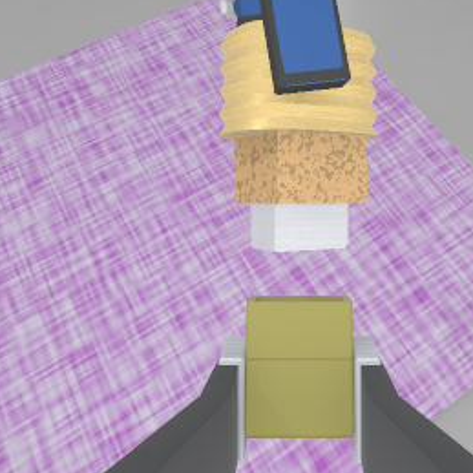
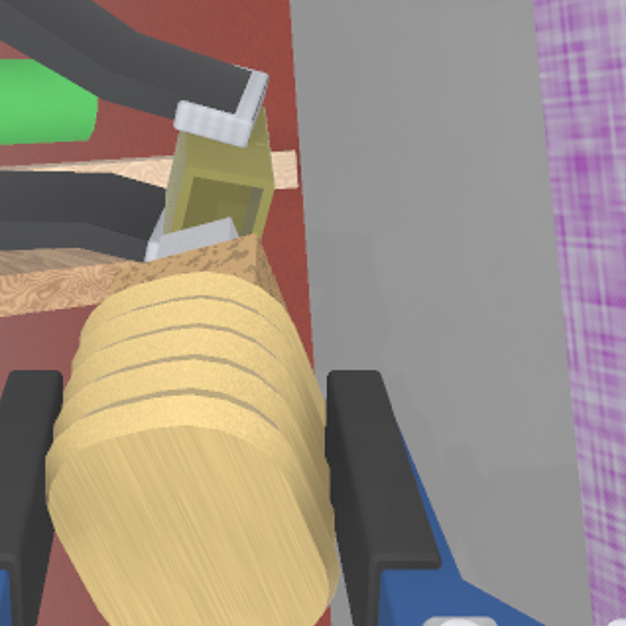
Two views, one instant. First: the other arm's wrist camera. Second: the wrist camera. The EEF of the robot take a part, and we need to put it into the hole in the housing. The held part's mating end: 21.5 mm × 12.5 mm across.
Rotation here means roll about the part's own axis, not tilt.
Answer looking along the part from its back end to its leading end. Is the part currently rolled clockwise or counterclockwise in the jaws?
Counterclockwise

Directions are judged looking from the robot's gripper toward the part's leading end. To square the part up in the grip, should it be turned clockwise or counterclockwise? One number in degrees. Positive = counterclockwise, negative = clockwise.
-20
